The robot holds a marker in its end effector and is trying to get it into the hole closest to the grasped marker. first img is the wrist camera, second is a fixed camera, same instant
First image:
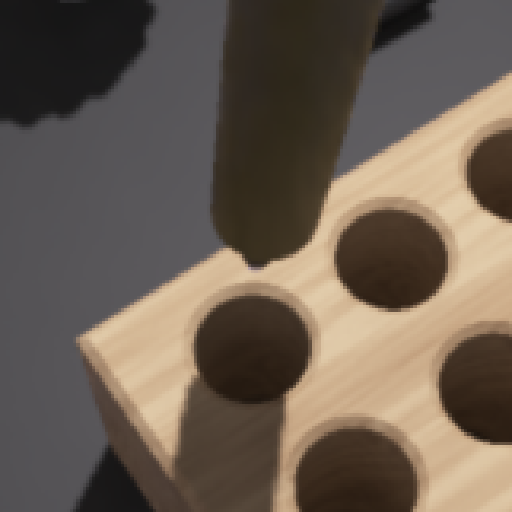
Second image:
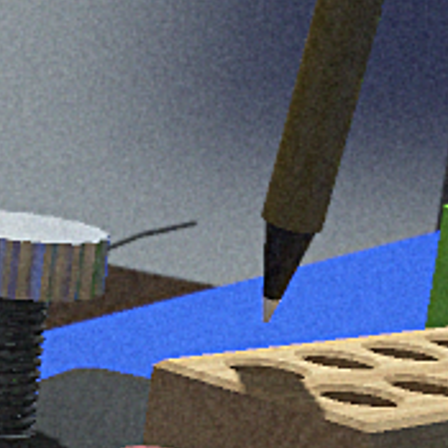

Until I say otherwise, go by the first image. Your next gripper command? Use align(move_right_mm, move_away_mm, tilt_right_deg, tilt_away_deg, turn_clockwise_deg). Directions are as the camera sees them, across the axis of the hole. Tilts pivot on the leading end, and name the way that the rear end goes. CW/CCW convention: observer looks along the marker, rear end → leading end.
align(-0.8, -8.1, -4, 8, 0)
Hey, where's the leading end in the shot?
[254, 268]
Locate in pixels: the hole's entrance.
[252, 344]
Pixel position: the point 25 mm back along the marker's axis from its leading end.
[266, 206]
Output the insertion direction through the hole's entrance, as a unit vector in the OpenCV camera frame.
[-0.02, 0.48, 0.88]
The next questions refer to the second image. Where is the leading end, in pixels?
[265, 322]
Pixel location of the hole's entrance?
[267, 367]
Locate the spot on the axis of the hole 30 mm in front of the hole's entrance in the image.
[286, 236]
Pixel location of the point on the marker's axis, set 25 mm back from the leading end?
[292, 218]
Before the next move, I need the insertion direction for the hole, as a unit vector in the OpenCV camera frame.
[-0.10, 0.96, 0.27]
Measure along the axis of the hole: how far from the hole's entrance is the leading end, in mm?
9 mm
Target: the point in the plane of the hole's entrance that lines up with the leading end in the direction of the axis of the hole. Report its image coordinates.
[260, 359]
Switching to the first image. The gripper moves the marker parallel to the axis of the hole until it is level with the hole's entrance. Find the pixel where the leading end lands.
[255, 294]
